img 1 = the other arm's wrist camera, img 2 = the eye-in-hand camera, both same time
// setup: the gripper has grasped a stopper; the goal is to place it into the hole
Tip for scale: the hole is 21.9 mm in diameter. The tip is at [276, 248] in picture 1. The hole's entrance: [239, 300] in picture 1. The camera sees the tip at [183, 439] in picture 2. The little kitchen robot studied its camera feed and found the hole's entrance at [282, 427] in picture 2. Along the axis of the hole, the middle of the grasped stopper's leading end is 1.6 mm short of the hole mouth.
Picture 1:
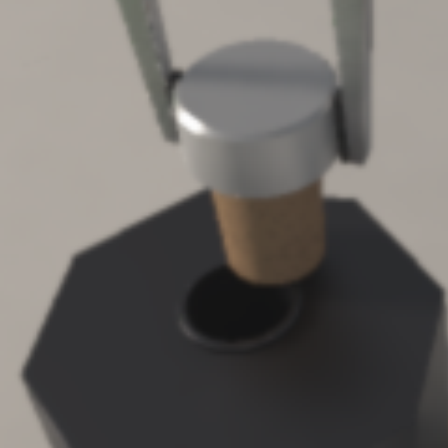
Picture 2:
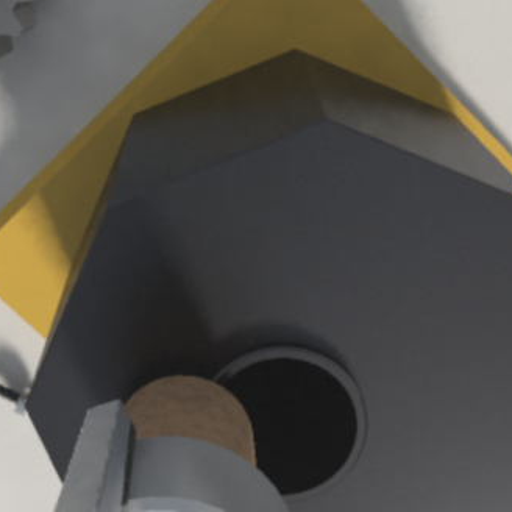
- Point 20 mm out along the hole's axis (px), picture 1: [223, 230]
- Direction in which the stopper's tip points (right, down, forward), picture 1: [0.05, 0.54, 0.84]
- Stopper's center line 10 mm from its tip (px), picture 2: [179, 475]
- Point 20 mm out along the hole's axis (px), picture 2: [291, 502]
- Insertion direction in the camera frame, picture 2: [0.00, -0.24, 0.97]
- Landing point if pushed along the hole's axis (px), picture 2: [183, 434]
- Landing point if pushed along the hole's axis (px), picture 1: [277, 253]
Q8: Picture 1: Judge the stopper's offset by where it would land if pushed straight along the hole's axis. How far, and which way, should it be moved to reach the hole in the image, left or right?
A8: 9.4 mm left
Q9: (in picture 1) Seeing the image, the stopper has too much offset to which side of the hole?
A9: The right
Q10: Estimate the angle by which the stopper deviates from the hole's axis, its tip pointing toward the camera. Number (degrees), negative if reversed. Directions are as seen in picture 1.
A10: +1
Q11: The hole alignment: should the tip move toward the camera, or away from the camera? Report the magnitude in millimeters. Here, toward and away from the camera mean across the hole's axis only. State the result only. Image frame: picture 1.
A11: 10.8 mm toward
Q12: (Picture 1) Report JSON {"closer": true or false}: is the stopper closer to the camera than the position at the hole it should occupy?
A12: {"closer": false}
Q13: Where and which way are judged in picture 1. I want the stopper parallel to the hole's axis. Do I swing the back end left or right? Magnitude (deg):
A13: 2° left
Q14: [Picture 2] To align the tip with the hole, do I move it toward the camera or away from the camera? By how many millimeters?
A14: 0.5 mm toward
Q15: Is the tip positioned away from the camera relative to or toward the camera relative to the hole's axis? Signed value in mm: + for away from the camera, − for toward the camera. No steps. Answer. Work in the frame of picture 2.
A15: +0.5
